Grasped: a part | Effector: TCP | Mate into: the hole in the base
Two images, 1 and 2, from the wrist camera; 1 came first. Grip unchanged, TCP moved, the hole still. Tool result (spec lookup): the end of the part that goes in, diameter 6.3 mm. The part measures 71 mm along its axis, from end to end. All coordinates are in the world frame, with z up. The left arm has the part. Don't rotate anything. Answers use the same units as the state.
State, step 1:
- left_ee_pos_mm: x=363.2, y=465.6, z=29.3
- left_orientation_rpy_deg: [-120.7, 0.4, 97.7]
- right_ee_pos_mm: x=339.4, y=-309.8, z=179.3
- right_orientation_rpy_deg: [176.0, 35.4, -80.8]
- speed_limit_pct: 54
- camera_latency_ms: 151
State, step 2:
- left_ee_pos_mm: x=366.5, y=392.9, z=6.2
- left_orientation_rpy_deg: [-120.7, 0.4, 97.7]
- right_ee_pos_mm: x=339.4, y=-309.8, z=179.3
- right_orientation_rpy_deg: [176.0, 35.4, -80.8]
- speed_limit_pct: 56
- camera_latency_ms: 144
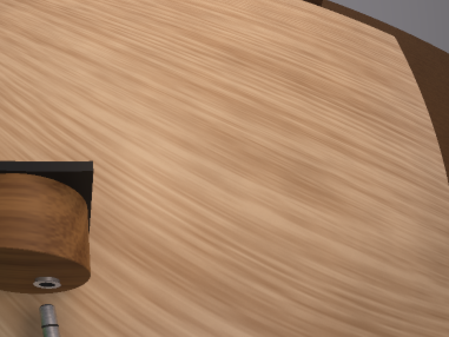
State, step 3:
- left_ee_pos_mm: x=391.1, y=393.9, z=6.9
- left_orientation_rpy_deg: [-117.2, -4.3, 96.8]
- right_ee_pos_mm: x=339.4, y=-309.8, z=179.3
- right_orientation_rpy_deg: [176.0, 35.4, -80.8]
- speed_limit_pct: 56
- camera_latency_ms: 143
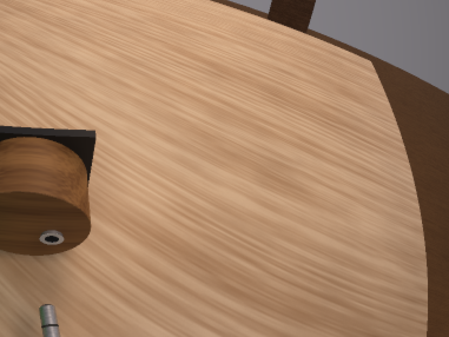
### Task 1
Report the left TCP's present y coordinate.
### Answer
393.9 mm
